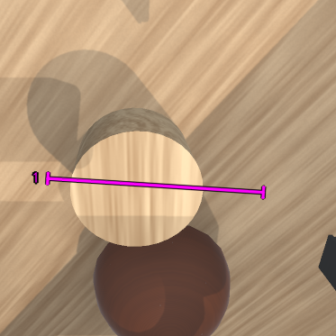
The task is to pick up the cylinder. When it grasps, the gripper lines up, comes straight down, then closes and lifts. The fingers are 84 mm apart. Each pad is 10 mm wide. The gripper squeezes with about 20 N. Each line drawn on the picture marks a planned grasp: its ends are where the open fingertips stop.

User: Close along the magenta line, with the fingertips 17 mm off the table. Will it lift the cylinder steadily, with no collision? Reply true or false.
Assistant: true
